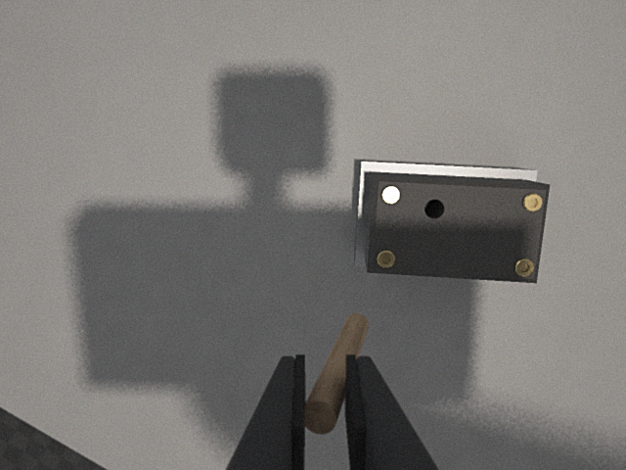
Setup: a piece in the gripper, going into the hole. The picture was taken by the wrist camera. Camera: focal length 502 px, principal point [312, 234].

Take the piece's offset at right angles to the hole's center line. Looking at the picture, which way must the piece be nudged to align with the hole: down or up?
Up
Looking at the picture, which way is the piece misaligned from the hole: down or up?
Down
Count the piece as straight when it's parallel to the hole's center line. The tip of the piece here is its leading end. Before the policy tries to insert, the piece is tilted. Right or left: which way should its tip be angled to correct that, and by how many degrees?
Left, 9 degrees
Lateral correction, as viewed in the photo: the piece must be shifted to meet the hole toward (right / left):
Right
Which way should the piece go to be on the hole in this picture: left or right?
right
